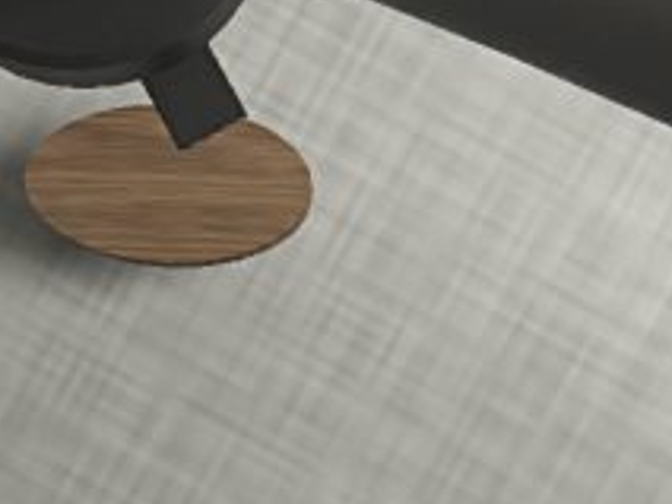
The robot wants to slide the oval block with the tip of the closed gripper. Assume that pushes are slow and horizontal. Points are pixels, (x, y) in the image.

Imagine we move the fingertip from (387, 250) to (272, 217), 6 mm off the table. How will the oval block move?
It slides along with almost no turn.
